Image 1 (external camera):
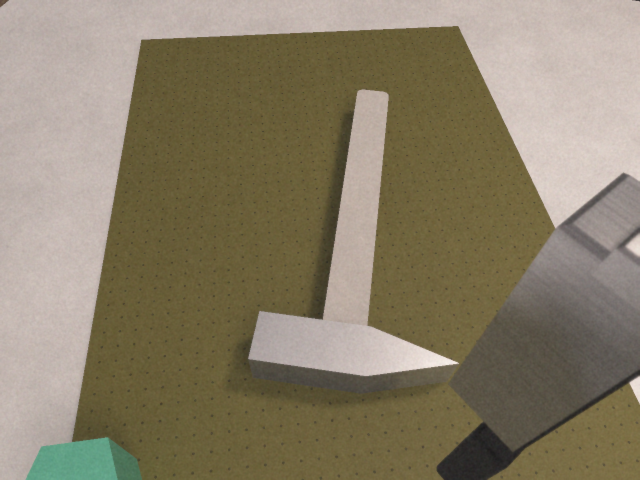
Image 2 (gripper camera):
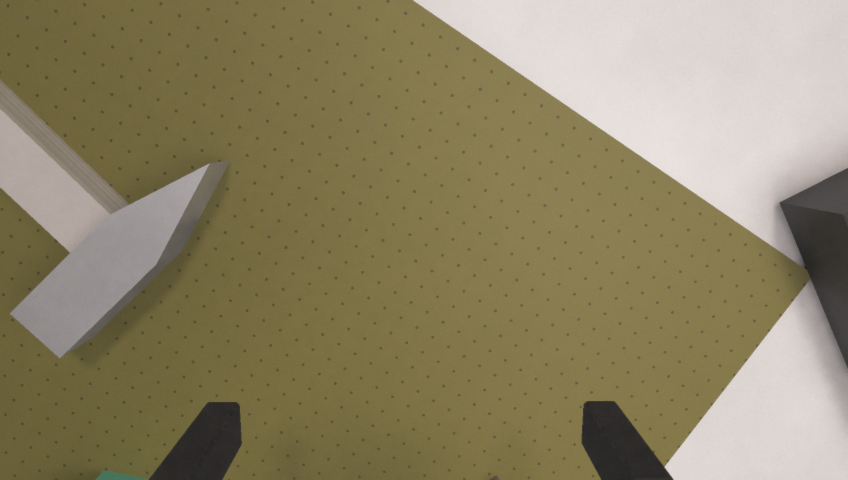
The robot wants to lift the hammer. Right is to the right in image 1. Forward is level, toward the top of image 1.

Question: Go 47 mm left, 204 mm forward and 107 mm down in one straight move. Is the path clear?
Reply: Yes.
